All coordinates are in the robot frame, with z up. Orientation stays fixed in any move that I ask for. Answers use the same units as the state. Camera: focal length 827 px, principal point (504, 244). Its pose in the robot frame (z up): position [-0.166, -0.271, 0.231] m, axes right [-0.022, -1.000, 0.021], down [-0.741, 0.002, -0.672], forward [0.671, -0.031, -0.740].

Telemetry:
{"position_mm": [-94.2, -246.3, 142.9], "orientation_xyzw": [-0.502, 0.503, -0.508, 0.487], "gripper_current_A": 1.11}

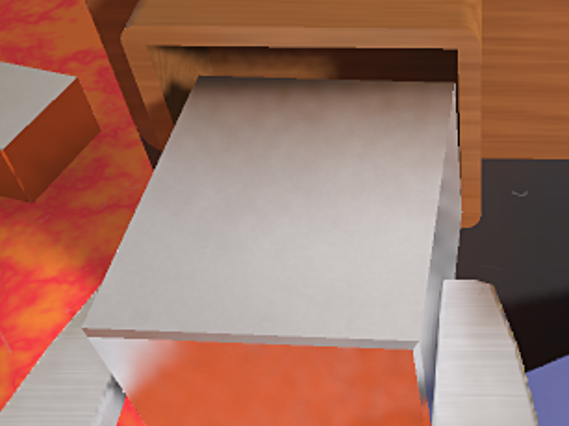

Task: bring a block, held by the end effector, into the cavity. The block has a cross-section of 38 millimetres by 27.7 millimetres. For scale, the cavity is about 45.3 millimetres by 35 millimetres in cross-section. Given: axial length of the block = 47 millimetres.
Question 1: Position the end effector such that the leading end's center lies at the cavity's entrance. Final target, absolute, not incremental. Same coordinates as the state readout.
[-92.6, -242.7, 143.0]
